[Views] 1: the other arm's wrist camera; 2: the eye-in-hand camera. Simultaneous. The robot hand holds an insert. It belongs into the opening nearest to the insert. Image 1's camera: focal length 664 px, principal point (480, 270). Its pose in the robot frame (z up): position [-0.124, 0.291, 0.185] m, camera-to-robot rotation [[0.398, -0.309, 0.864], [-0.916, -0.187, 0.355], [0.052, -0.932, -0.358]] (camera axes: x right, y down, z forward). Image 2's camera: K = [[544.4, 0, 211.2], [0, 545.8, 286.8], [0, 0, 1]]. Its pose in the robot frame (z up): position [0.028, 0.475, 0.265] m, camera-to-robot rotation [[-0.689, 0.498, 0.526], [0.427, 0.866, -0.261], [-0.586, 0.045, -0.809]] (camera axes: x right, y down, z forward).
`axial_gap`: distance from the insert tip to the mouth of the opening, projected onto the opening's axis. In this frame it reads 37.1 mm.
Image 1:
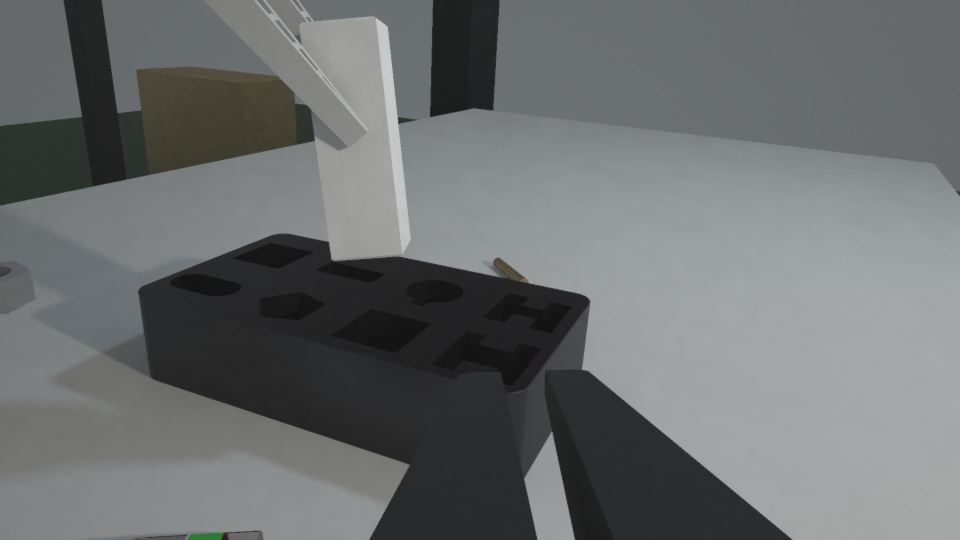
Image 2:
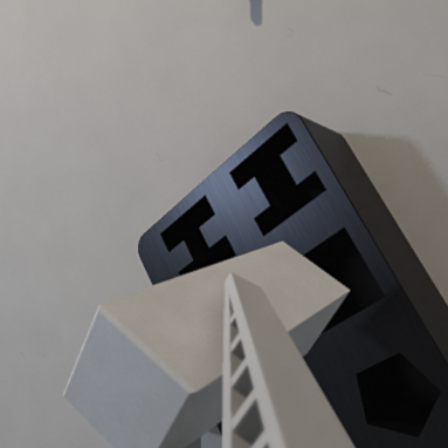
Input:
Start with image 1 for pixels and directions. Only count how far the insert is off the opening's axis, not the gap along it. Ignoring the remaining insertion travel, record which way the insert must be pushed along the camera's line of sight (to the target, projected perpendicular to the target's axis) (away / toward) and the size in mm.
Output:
Toward, 2.7 mm
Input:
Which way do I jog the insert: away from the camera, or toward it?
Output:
toward
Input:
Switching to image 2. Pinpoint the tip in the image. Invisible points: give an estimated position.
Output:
(296, 297)
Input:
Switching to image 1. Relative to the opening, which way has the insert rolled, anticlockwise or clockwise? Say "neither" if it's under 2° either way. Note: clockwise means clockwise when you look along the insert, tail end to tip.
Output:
Anticlockwise
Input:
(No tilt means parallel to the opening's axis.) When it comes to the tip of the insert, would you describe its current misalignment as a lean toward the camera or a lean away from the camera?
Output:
Toward
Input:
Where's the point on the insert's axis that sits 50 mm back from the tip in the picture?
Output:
(359, 136)
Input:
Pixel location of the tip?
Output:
(373, 251)
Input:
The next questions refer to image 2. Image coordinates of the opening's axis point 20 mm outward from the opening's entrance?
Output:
(311, 283)
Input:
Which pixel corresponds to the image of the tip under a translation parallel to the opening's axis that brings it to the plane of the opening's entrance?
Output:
(336, 291)
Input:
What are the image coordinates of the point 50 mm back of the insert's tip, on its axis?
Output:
(225, 336)
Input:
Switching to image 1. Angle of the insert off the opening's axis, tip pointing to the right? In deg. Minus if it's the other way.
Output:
7
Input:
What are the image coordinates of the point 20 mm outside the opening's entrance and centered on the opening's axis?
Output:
(382, 289)
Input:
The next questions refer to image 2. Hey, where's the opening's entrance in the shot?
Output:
(331, 281)
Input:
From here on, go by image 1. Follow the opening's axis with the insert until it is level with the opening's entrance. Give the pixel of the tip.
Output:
(373, 327)
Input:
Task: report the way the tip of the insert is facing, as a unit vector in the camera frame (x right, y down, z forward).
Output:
[0.08, 0.97, 0.24]
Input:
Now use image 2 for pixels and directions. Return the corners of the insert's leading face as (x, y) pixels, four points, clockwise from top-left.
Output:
(284, 244), (347, 290), (307, 348), (250, 303)
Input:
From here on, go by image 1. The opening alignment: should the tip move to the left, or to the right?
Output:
Right
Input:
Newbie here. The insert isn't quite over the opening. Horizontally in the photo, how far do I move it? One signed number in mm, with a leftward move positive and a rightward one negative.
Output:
-3.9 mm
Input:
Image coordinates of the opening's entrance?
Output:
(382, 329)
